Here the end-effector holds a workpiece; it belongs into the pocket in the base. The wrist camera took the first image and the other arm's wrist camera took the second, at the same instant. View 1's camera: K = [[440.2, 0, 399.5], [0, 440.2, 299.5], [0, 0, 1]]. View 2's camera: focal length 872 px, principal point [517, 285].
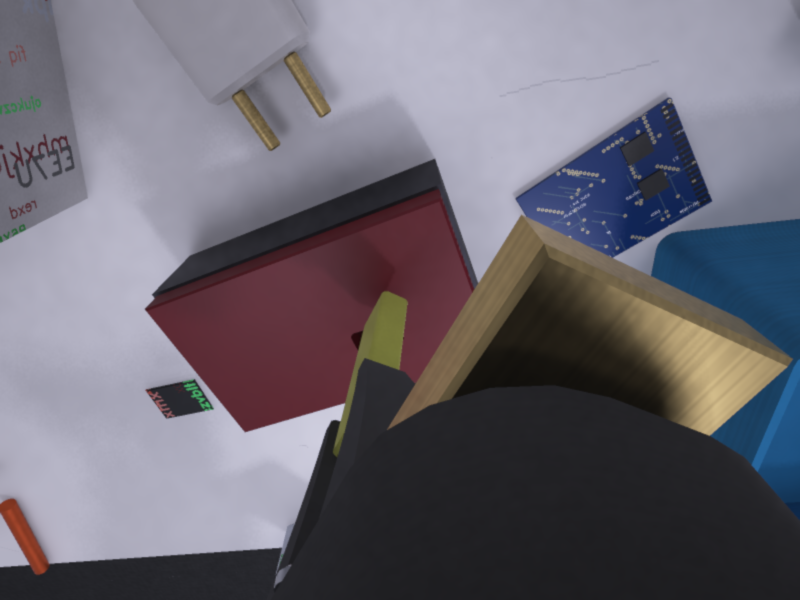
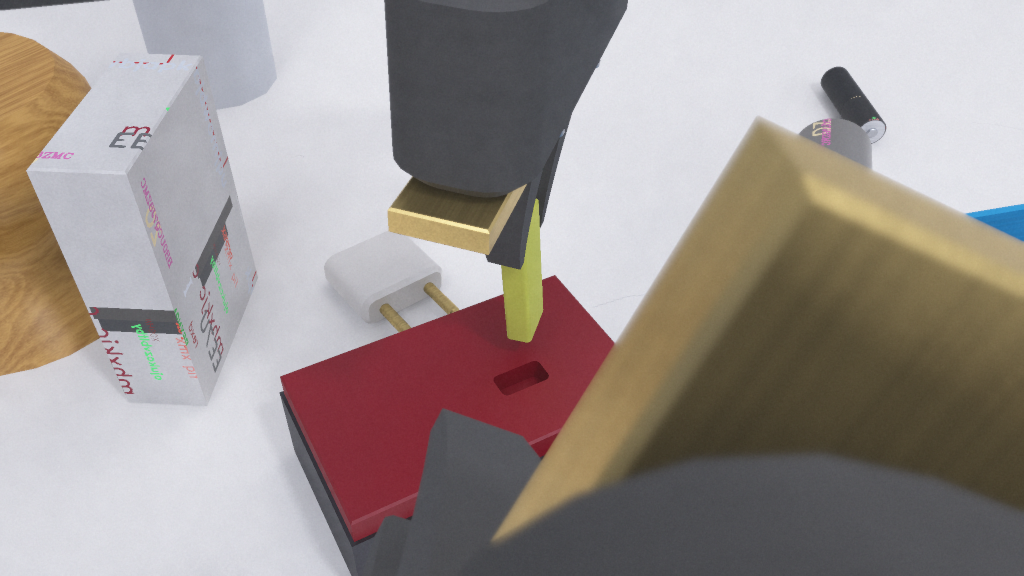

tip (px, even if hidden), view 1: [385, 313]
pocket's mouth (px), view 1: [377, 337]
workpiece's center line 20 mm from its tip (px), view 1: [376, 360]
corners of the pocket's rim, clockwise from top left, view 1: [349, 334], [395, 319], [405, 340], [360, 354]
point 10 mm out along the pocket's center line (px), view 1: [375, 358]
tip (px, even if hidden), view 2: [525, 324]
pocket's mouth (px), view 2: [521, 377]
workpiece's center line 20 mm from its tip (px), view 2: [522, 276]
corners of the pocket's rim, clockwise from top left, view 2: [491, 378], [537, 359], [551, 377], [504, 397]
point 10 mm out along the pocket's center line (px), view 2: [521, 354]
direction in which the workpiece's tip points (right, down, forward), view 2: [0.05, 0.70, 0.71]
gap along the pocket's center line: 7.7 mm
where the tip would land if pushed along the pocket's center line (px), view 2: [525, 342]
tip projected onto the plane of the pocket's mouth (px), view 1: [386, 299]
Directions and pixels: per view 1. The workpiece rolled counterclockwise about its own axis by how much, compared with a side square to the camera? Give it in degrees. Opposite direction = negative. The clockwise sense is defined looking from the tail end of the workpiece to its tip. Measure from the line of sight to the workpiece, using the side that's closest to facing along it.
-15
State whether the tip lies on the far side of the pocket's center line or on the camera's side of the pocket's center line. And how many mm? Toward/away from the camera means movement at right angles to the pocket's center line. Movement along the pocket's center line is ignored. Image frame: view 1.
camera's side, 14.1 mm
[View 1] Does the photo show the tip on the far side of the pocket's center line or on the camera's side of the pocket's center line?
camera's side
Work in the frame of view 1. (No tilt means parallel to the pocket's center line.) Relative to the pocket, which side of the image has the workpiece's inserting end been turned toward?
Right
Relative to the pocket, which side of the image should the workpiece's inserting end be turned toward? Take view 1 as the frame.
Left
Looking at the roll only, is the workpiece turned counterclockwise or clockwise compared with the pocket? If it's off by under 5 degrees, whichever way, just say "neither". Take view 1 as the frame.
counterclockwise
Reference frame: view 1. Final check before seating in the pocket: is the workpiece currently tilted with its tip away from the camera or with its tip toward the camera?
It is tilted with its tip 2° toward the camera.
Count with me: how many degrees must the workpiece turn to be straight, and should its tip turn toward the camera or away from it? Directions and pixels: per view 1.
2 degrees, away from the camera.
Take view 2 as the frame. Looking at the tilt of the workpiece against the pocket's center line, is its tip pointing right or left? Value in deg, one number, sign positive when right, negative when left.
4
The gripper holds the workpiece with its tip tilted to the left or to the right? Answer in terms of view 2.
The tip is tilted to the right.
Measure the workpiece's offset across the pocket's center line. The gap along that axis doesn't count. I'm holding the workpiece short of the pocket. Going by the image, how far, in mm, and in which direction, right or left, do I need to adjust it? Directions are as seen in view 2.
0.8 mm, left
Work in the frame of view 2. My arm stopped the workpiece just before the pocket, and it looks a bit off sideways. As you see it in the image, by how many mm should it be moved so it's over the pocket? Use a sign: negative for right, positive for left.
+0.8 mm
